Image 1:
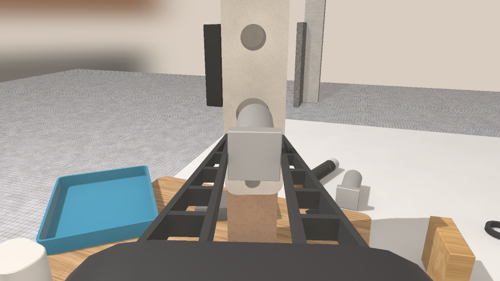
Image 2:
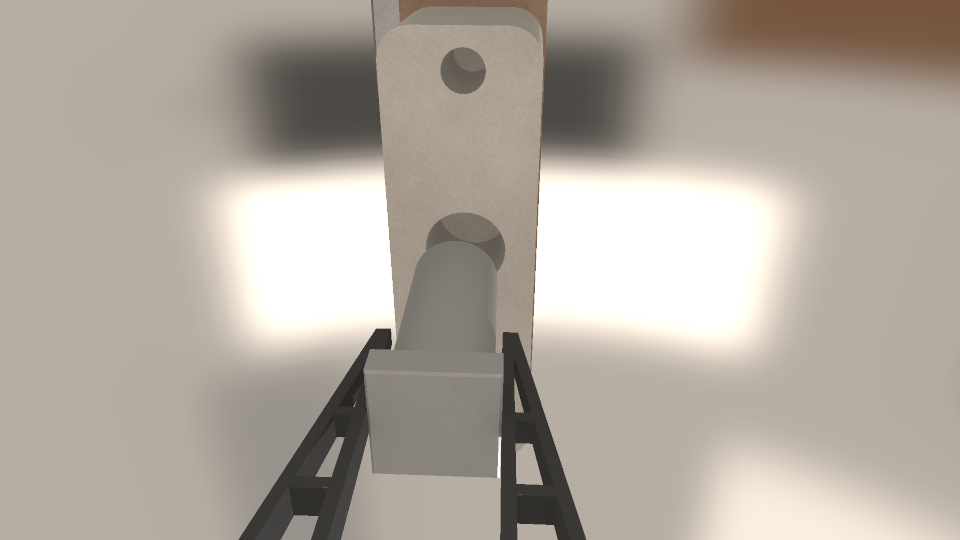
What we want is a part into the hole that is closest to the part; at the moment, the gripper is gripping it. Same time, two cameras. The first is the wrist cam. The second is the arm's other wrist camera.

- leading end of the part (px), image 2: [455, 278]
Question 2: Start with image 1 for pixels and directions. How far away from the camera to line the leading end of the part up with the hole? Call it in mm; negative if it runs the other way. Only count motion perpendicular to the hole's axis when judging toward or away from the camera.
0
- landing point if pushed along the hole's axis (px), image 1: [254, 113]
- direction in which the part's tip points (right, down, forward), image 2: [0.04, -0.46, 0.88]
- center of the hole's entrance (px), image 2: [465, 249]
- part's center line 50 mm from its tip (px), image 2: [439, 394]
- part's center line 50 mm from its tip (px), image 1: [254, 149]
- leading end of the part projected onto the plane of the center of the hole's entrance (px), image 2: [462, 251]
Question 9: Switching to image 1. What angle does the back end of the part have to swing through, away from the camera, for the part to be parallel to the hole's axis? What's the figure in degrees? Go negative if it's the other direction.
0
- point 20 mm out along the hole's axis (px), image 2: [458, 282]
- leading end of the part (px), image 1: [255, 120]
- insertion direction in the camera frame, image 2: [0.08, -0.47, 0.88]
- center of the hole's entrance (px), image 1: [252, 114]
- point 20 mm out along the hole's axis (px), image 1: [253, 123]
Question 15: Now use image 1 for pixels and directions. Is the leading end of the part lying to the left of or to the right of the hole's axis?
right
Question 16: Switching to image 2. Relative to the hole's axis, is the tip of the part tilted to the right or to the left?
left
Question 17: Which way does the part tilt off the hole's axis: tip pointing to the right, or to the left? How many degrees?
left, 2°
